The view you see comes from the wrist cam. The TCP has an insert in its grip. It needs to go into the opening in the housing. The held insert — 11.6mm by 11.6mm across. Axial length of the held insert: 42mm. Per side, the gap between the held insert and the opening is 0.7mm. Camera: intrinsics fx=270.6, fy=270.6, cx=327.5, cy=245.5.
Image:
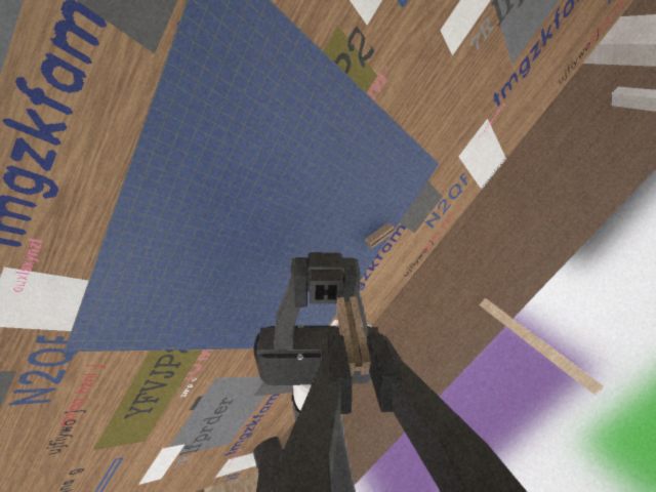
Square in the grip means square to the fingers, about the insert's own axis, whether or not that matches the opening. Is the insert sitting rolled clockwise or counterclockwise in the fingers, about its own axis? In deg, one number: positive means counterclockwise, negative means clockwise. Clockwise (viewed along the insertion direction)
0.0

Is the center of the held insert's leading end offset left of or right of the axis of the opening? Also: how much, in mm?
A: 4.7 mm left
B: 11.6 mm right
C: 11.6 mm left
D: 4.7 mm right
B

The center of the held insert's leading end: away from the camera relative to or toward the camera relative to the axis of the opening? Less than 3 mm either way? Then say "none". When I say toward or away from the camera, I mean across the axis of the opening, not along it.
away

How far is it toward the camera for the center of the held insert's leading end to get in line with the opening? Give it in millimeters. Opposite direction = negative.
+8.3

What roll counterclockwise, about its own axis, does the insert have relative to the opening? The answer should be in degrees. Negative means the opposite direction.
+1.9

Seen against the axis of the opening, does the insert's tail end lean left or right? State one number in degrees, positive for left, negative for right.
-2.4

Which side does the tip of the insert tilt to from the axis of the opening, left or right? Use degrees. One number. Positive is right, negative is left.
-2.4
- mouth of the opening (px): (326, 292)
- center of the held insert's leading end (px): (346, 303)
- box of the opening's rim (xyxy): [315, 285, 337, 300]
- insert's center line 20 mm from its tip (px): (351, 331)
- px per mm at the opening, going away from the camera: 1.2
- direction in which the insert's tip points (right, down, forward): [-0.09, -0.60, 0.79]
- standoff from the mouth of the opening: 2.6 mm
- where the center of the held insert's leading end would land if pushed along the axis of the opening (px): (345, 300)
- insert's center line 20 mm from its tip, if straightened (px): (349, 331)
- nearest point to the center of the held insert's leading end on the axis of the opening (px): (326, 296)
